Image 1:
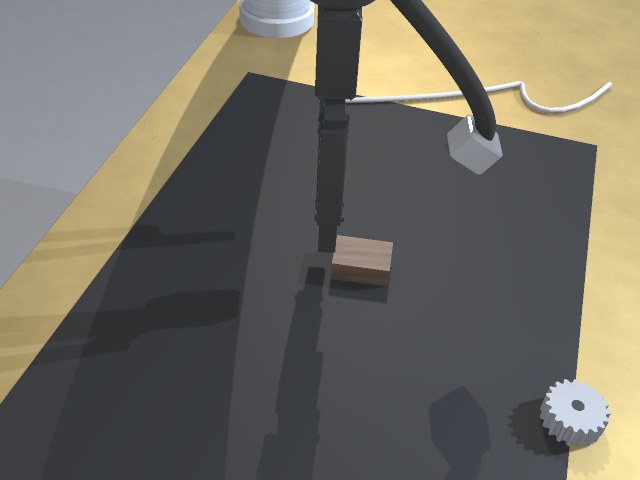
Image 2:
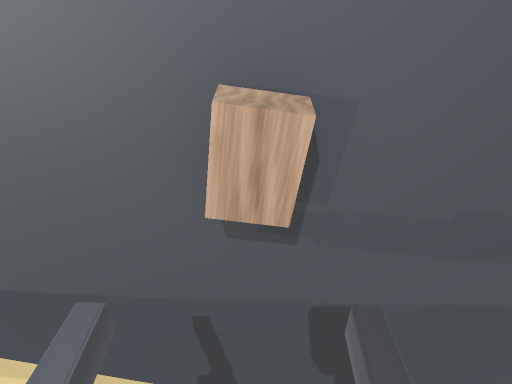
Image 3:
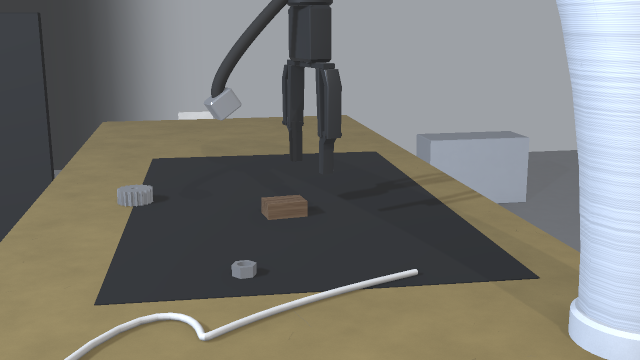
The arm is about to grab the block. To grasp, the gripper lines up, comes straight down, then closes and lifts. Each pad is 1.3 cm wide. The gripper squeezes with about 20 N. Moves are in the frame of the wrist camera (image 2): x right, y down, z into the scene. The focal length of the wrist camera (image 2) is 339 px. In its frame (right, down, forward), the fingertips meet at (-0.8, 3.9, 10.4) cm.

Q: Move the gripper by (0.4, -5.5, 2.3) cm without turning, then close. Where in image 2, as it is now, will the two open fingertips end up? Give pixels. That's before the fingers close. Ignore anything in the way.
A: (148, 149) and (342, 151)

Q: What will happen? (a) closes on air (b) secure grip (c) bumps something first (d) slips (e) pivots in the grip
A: b
